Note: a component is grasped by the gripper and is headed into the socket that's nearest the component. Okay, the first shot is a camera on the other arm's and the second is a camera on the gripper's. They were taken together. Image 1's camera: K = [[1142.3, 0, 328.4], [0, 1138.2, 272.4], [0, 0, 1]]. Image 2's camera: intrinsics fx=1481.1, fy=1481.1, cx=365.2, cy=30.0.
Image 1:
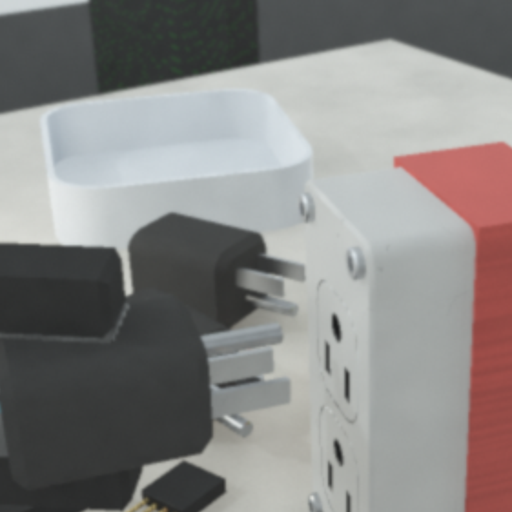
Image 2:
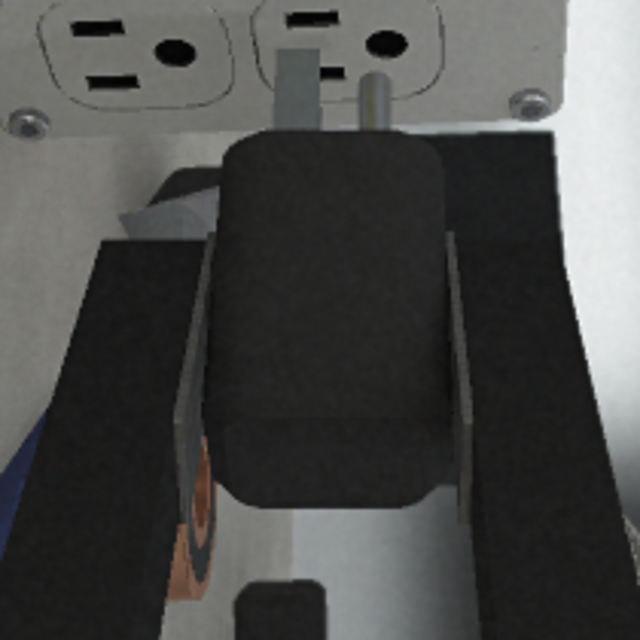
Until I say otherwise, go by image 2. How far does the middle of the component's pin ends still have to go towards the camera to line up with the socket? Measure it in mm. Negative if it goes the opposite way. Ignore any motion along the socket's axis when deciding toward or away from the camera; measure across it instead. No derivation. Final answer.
-5
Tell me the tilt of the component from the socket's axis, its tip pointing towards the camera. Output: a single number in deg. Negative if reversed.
0
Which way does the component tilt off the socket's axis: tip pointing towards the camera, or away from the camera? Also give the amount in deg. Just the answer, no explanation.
0°
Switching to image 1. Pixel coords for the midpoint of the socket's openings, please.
(336, 351)
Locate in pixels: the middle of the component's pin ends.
(281, 355)
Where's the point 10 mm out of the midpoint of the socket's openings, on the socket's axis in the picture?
(293, 359)
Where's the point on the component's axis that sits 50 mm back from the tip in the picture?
(52, 398)
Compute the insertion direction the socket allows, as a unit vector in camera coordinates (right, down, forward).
[0.94, -0.16, 0.29]
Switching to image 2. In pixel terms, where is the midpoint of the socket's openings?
(348, 46)
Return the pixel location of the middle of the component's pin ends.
(335, 79)
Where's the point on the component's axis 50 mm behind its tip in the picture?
(329, 385)
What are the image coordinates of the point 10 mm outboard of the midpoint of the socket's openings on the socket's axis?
(348, 95)
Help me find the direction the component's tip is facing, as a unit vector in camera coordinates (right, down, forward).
[0.00, -0.74, 0.68]
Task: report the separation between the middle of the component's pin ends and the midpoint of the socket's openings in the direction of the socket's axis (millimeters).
11 mm
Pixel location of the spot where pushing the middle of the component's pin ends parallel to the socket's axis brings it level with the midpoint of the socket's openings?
(336, 23)
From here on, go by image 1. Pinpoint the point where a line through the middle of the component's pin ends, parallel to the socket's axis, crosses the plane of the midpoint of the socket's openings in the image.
(328, 346)
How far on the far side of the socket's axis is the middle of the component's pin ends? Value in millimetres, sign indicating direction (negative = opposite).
5
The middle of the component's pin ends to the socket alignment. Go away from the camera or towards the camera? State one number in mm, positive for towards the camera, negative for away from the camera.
5
